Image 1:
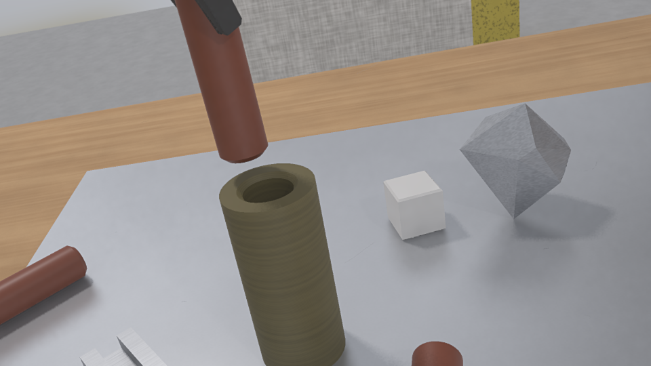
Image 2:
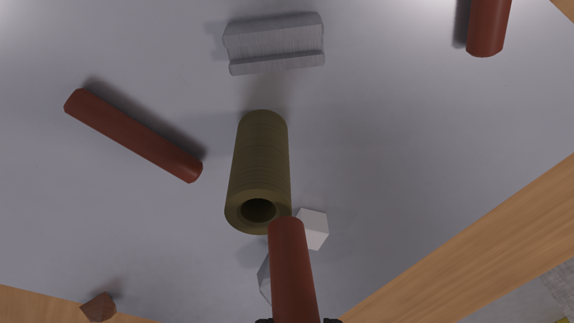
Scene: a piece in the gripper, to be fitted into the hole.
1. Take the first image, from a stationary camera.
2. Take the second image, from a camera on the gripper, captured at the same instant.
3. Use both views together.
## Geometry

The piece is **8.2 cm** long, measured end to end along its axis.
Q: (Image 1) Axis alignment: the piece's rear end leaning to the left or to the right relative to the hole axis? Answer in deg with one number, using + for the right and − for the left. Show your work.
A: Tip at (245,155)
30 mm back along its center line: (221,67)
If it were straight, that would be at (224,68)
The difference has a component of 2.4 px to the left
At about 3.28 px/mm, that's 2.4 / 3.28 = 0.7 mm
Its rear end leans asin(0.7 / 30) = 1° that way, so its tip points to the right
Final answer: -1

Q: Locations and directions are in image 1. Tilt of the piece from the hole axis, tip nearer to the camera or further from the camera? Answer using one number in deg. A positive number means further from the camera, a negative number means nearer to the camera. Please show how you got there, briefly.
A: Tip at (245,155)
30 mm back along its center line: (221,67)
If it were straight, that would be at (224,68)
The difference has a component of 1.8 px further from the camera
At about 0.96 px/mm, that's 1.8 / 0.96 = 1.9 mm
Its rear end leans asin(1.9 / 30) = 4° that way, so its tip points nearer to the camera
Final answer: -4

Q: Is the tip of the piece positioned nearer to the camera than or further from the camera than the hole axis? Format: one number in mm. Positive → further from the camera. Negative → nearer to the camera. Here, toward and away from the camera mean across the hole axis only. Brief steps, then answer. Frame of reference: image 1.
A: Image 1: tip at (245,155), hole at (267,186)
Image 2: tip at (285,225), hole at (258,213)
Let g be the gap along the axis, d the offset away from image 1's camera, and s the offset to the right in image 1
s ≈ -4.5 mm
In image 1 it looks 11.5 mm out along the axis: 0.89 g + 0.46 d + 0.01 s = 11.5
In image 2 it looks 12.3 mm across the axis (right is positive): 0.96 d - 0.29 s = 12.3
Solving: g = 7.1 mm, d = 11.5 mm
Final answer: 11.5

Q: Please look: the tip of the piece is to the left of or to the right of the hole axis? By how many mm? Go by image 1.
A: Left, 4.5 mm
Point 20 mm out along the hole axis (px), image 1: (254,129)
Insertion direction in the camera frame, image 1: [0.16, 0.87, 0.47]
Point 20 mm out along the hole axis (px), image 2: (256,249)
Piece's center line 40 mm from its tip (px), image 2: (295,313)
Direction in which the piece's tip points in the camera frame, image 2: [-0.09, -0.62, 0.78]
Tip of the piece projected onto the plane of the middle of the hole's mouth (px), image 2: (285,213)
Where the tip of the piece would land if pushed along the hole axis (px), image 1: (249,174)

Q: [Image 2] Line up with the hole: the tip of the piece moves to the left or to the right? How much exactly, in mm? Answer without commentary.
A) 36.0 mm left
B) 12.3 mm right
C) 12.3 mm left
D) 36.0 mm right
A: C
